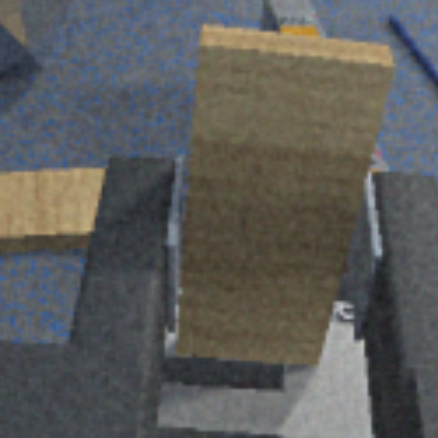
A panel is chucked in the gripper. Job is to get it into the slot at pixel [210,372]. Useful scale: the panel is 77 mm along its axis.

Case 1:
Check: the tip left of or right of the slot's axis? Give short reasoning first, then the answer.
Tip at (247, 349), slot at (210, 372)
Gap along the axis ≈ 1.0 mm
Pushed straight in, it lands at (247, 352)
Its miss has a component of 36.3 px right
Scale that way ≈ 4.52 px/mm
Offset = 36.3 / 4.52 = 8.0 mm
Answer: Right

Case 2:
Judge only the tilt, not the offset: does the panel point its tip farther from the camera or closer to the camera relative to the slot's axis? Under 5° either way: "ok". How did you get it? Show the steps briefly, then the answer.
If it were straight, the panel would be seen about 40° from end-on
It's seen about 40° from end-on
Its top leans 40 - 40 = 0°
Answer: ok

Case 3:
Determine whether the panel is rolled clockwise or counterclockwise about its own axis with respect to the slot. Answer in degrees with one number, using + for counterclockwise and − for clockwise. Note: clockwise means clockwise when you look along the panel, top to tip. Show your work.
Across its tip, its midline runs from (176, 343) to (317, 354)
Matched to the slot, that would run from (176, 341) to (317, 356)
So it's rolled about 2° counterclockwise
Answer: 2

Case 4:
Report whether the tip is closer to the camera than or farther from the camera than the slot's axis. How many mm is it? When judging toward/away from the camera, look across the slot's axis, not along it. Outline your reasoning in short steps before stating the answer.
Tip at (247, 349), slot at (210, 372)
Gap along the axis ≈ 1.0 mm
Pushed straight in, it lands at (247, 352)
Its miss has a component of 22.2 px farther from the camera
Scale that way ≈ 3.52 px/mm
Offset = 22.2 / 3.52 = 6.3 mm
Answer: 6.3 mm farther

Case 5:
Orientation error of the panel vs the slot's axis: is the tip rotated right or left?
Left

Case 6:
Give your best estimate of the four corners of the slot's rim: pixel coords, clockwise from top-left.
(138, 353), (284, 363), (283, 391), (134, 380)

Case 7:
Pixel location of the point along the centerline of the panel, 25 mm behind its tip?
(260, 270)

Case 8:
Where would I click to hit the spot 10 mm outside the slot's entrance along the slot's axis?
(210, 343)

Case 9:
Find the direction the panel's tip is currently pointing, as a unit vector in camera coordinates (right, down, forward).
[-0.12, 0.73, 0.67]

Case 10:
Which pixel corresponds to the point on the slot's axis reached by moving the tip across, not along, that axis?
(210, 369)

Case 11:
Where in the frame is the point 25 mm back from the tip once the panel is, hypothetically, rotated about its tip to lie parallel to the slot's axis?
(254, 270)
